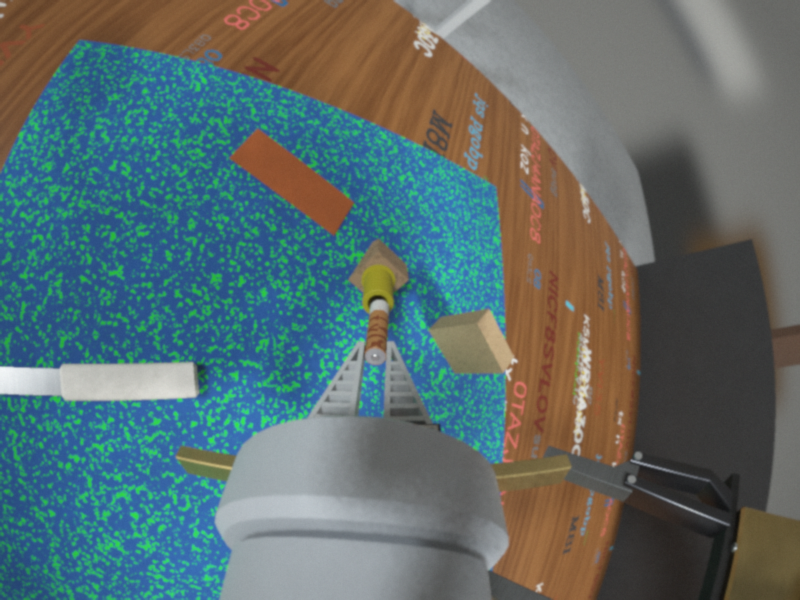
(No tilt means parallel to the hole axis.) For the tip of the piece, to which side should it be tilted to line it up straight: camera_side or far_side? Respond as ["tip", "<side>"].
["tip", "camera_side"]
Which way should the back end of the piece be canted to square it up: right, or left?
It should be canted right.
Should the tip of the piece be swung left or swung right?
It should be swung left.
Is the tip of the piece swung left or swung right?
It's swung right.
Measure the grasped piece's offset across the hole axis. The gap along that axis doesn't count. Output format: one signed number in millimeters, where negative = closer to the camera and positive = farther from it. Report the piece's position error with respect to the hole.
-1.2
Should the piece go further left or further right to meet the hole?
left
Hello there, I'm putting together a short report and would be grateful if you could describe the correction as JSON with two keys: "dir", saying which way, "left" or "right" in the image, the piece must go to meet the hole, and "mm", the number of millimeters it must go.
{"dir": "left", "mm": 1.1}
